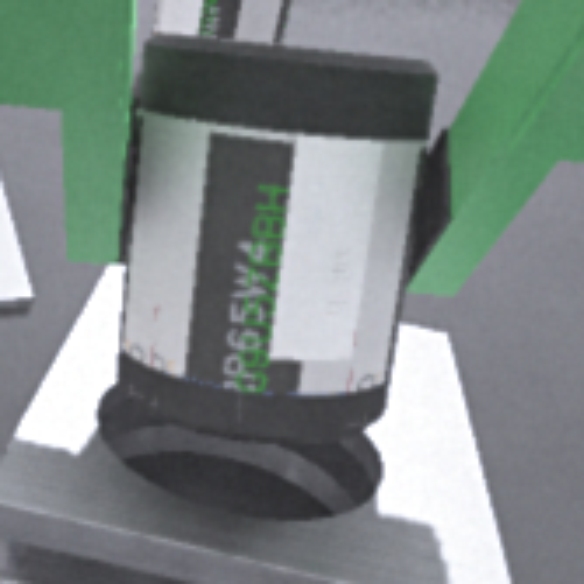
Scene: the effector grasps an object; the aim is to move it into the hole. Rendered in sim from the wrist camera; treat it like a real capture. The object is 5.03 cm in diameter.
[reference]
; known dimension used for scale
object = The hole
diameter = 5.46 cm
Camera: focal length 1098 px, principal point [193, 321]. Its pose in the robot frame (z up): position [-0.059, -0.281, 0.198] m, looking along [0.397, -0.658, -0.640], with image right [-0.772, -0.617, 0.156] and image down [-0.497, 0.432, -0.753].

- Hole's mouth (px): [240, 433]
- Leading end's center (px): [249, 397]
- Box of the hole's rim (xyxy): [94, 364, 384, 520]
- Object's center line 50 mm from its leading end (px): [282, 125]
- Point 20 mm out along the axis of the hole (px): [264, 337]
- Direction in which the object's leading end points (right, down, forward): [-0.10, 0.96, 0.26]
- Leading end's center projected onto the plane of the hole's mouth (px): [241, 427]

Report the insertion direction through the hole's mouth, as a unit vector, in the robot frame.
[-0.14, 0.25, -0.96]

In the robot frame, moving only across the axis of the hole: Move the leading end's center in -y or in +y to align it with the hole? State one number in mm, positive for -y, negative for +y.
-2

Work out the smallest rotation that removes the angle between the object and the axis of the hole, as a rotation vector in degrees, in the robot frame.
[-4, -9, -2]

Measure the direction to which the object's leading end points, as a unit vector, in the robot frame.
[-0.30, 0.31, -0.90]

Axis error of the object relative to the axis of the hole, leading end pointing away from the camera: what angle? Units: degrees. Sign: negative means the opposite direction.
-8

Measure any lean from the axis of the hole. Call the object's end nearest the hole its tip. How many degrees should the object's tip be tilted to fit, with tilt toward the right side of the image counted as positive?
-7°

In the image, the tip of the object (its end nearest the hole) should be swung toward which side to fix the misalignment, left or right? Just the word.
left

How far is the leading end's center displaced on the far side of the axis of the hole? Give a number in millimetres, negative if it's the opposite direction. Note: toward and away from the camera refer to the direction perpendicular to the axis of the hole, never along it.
3

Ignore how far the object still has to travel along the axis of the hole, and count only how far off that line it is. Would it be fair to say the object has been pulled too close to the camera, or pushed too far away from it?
pushed
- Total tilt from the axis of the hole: 10°
